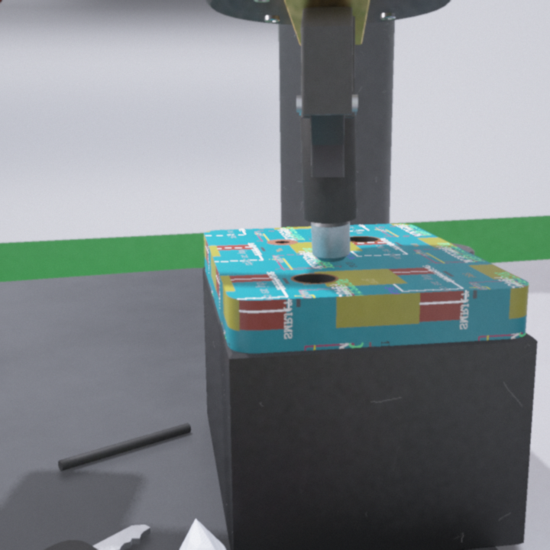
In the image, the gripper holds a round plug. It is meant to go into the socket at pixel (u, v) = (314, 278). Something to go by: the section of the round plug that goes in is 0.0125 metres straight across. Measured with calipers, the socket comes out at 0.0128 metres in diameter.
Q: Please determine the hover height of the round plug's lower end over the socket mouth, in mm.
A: 1.6
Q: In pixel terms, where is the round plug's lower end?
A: [331, 257]
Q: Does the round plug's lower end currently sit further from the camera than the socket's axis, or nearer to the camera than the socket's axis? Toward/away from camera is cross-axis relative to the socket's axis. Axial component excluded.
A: further
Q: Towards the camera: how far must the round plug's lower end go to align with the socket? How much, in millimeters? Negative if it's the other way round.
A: 23.3
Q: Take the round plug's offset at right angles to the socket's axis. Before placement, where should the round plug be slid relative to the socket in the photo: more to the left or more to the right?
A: It should be slid more to the left.
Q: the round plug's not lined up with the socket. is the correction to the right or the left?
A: to the left
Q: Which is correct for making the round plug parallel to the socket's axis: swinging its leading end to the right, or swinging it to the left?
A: left
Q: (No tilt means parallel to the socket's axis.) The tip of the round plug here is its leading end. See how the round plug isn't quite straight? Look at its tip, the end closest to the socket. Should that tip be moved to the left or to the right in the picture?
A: Left
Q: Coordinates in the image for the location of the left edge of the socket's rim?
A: [293, 278]
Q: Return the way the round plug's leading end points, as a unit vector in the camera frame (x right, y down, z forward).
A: [0.05, 0.95, 0.32]
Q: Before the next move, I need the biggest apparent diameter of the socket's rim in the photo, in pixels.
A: 42
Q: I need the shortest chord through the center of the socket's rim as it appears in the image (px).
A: 10
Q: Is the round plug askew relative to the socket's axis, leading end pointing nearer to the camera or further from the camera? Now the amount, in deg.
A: 6° further
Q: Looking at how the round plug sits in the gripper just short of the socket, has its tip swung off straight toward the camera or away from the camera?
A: Its tip has swung 6° away from the camera.
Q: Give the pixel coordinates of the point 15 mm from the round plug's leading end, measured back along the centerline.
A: [330, 213]
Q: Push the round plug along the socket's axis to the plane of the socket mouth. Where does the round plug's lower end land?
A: [331, 262]
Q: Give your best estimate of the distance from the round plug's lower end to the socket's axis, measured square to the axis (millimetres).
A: 23.8
